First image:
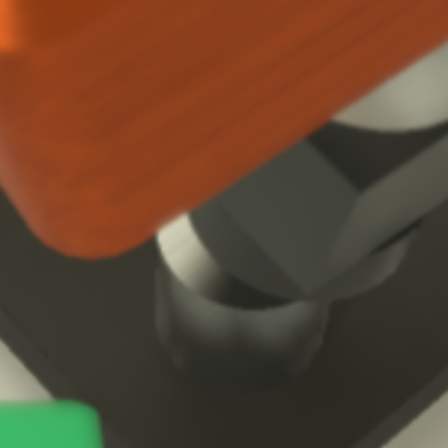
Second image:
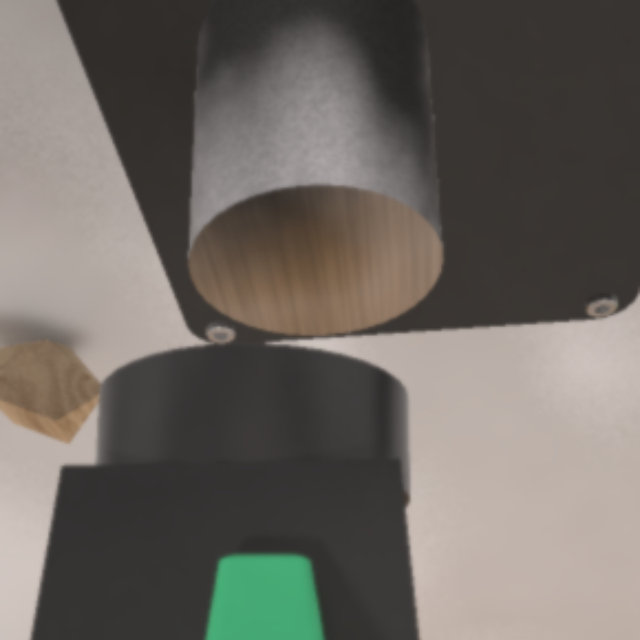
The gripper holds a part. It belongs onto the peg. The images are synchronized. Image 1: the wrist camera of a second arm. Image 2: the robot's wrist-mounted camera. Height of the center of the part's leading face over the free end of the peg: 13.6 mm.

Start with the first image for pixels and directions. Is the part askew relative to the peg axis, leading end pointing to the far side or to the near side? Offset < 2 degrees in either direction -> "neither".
near side
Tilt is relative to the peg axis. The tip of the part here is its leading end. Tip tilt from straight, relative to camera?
6° toward the camera.
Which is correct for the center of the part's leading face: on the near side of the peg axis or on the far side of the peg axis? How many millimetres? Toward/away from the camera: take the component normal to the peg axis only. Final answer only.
near side, 3.0 mm
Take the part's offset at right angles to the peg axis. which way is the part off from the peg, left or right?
right
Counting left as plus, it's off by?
-5.6 mm
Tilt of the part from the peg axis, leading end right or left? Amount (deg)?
left, 7 degrees
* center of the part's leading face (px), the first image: (298, 201)
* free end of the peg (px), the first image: (250, 226)
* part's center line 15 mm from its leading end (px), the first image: (325, 132)
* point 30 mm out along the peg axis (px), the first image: (266, 106)
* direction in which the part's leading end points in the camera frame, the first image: [-0.09, 0.56, 0.82]
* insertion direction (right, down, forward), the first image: [0.05, 0.50, 0.86]
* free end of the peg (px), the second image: (315, 268)
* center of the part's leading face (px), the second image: (254, 399)
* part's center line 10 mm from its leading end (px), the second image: (252, 500)
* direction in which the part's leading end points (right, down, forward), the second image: [0.01, -0.98, 0.22]
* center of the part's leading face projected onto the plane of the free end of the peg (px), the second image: (255, 280)
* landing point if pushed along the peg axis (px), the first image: (289, 251)
